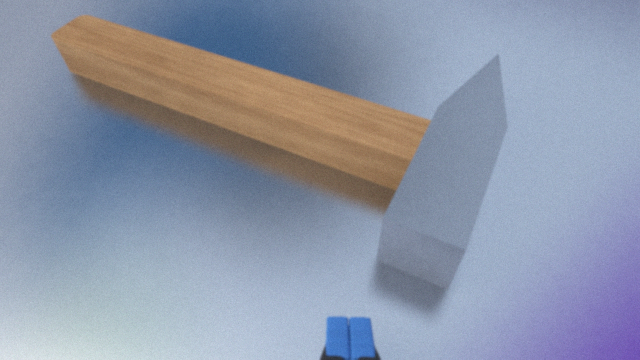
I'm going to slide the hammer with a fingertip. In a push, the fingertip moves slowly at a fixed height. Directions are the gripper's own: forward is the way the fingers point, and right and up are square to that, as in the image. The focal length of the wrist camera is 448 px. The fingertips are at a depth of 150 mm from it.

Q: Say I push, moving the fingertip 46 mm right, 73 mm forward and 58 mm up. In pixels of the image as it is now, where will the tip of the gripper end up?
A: (446, 140)

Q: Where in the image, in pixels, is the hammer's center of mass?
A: (422, 159)

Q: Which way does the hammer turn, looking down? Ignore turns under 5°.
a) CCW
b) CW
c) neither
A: a

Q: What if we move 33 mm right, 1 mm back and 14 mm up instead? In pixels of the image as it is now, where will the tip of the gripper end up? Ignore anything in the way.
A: (450, 302)
